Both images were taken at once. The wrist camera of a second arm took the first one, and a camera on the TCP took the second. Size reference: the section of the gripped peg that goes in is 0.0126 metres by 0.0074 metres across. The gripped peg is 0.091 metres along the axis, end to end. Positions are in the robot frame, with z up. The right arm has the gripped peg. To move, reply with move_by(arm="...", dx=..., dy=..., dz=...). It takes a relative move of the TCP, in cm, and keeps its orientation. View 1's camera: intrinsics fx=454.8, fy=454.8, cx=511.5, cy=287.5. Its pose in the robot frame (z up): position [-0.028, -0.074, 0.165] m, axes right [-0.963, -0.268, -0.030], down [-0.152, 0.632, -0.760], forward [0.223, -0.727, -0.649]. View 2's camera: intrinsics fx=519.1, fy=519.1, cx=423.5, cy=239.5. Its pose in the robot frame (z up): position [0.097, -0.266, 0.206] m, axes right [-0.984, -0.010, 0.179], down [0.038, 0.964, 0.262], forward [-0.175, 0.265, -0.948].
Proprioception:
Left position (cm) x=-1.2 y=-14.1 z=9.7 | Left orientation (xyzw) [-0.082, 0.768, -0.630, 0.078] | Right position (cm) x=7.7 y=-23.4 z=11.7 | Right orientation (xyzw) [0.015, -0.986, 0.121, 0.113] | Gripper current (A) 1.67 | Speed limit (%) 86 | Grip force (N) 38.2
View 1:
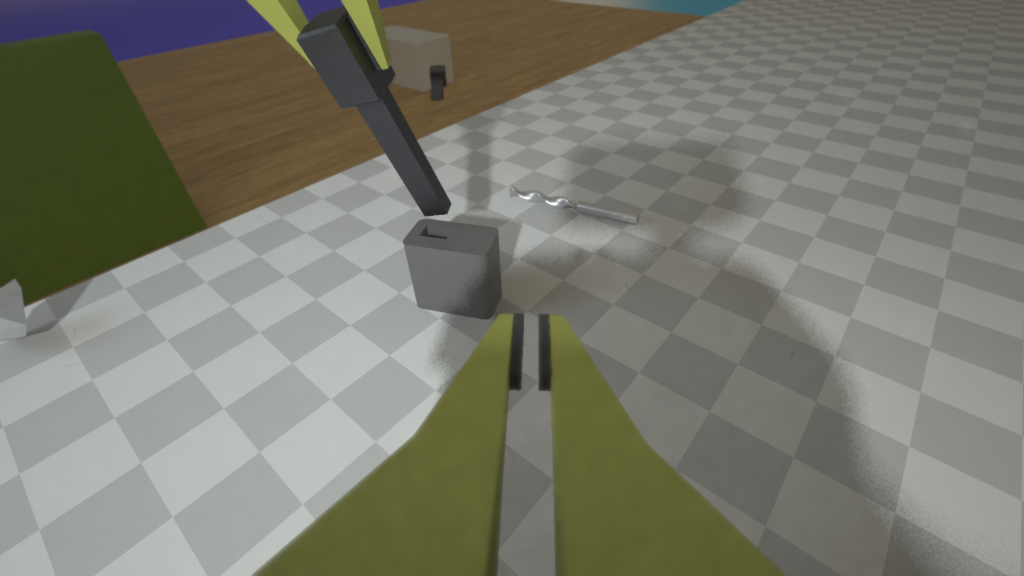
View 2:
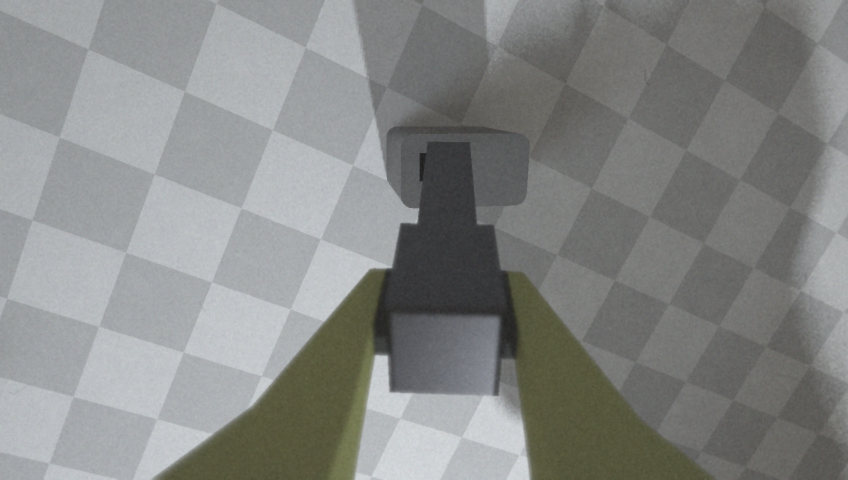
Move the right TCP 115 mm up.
move_by(arm="right", dx=0.0, dy=0.0, dz=11.5)
